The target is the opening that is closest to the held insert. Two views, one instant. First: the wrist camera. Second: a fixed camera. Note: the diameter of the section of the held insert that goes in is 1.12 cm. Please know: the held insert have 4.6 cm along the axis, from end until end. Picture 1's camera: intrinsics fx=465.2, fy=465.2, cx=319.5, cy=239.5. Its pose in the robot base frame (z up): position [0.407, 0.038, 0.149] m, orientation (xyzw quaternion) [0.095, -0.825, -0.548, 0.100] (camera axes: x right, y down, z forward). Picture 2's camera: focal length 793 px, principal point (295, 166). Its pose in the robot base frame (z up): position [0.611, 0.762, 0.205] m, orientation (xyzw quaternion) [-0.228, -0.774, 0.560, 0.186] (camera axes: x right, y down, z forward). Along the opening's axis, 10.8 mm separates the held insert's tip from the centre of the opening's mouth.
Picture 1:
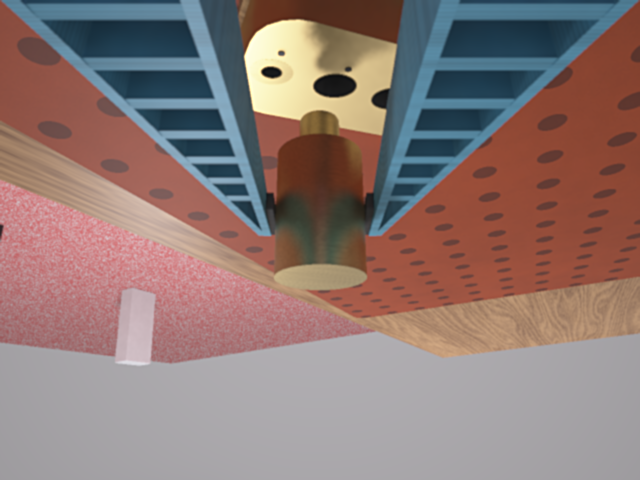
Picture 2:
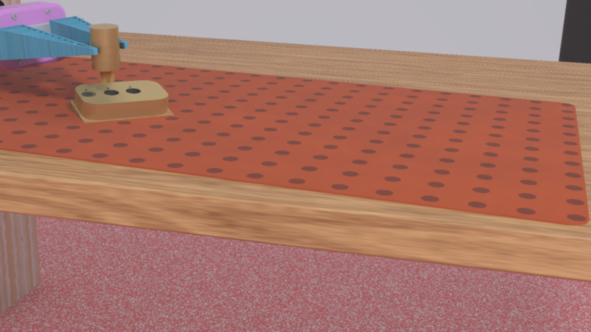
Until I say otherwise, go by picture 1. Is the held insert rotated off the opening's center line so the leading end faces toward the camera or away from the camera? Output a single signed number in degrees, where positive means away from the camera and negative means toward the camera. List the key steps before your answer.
If it were straight, the held insert would be seen about 62° from end-on
It's seen about 55° from end-on
Its tail end leans 62 - 55 = 7° toward the camera, so its leading end points away from the camera
Final answer: 7
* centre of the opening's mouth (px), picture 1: (334, 86)
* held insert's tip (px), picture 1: (319, 121)
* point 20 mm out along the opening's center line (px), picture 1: (335, 150)
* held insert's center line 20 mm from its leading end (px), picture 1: (319, 184)
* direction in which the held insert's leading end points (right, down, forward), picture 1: [-0.01, -0.94, 0.35]
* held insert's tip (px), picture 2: (107, 81)
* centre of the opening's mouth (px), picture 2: (111, 92)
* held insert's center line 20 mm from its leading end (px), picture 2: (105, 57)
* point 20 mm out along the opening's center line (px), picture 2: (111, 70)
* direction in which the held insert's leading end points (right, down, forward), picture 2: [-0.02, 0.93, 0.36]
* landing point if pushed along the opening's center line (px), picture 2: (107, 93)
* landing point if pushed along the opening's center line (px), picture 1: (319, 87)

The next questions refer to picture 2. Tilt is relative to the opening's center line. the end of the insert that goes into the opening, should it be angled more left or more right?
left

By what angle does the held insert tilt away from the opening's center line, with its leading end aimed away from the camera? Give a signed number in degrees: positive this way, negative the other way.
-6

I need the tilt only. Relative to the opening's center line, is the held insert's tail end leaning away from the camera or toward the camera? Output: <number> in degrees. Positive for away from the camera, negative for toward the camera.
6
